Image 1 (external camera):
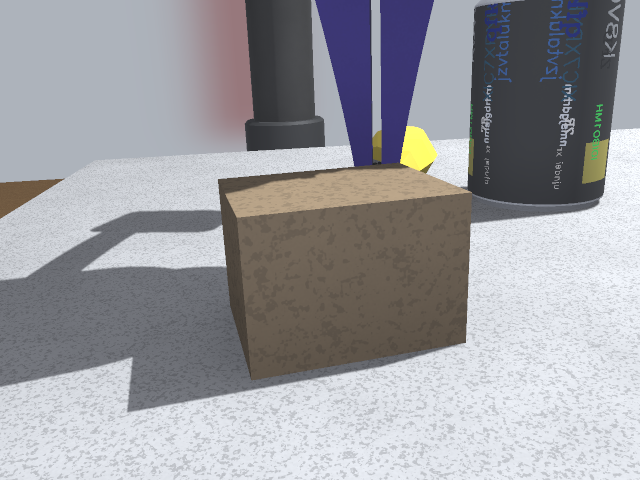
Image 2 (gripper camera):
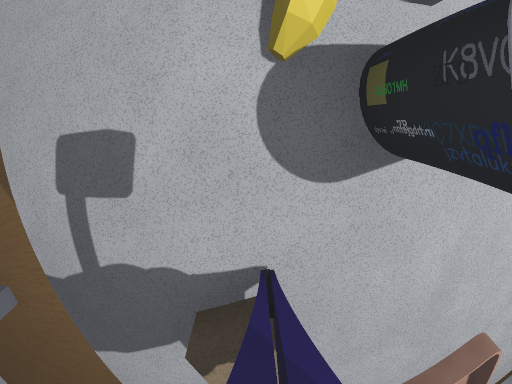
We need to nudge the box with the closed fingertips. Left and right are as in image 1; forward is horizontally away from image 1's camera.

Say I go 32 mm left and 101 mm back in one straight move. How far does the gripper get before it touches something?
About 9 mm
